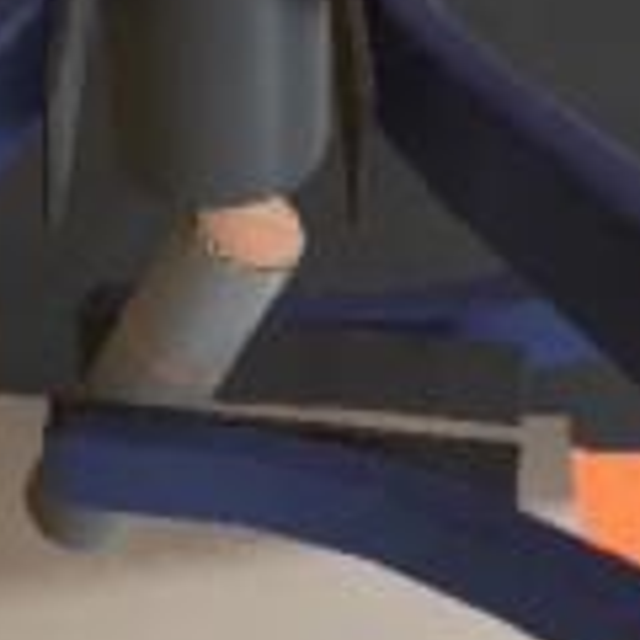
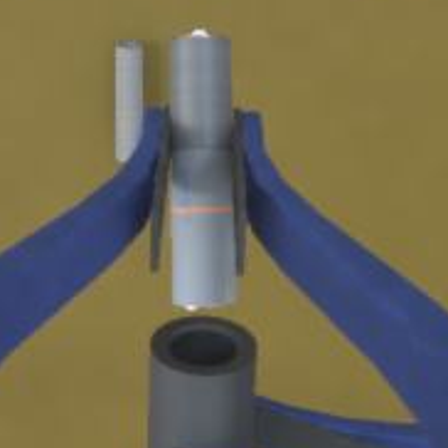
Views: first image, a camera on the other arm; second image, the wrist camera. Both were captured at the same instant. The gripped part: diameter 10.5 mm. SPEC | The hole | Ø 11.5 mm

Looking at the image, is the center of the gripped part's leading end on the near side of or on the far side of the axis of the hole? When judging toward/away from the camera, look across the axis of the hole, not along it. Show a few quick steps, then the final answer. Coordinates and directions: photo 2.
Photo 2: leading end at (204, 304), hole at (203, 344)
Photo 1: leading end at (249, 221), hole at (216, 136)
Let g be the gap along the axis, d the offset away from photo 2's camera, and s the offset to the right in photo 2
s ≈ -0.2 mm
In photo 2 it looks 6.3 mm out along the axis: 0.84 g + 0.54 d = 6.3
In photo 1 it looks 2.6 mm across the axis (right is positive): -0.99 d - 0.17 s = 2.6
Solving: g = 9.2 mm, d = -2.6 mm
Answer: Near side
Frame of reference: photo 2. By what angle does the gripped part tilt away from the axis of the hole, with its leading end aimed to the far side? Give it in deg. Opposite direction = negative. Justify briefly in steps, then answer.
If it were straight, the gripped part would be seen about 60° from end-on
It's seen about 84° from end-on
Its back end leans 84 - 60 = 24° to the far side, so its leading end points to the near side
Answer: -24
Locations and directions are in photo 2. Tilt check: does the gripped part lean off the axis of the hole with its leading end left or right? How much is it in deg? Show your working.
Leading end at (204, 304)
30 mm back along its center line: (201, 121)
If it were straight, that would be at (211, 133)
The difference has a component of 11.1 px left
At about 6.18 px/mm, that's 11.1 / 6.18 = 1.8 mm
Its back end leans asin(1.8 / 30) = 3° that way, so its leading end points right
Answer: Right, 3 degrees
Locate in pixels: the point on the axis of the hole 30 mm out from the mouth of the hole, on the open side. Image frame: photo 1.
(223, 397)
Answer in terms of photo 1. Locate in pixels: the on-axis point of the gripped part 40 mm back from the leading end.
(88, 481)
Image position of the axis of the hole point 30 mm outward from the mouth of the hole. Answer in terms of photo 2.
(210, 181)
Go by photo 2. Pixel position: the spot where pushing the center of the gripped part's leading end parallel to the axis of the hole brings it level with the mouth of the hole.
(202, 352)
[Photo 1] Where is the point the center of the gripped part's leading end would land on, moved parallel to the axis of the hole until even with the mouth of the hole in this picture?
(247, 137)
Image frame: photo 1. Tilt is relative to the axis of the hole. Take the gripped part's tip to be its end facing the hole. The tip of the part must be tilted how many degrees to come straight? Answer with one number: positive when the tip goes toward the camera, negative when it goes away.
-8°
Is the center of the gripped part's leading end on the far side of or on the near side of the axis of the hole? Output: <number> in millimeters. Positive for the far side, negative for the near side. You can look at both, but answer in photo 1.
-0.2
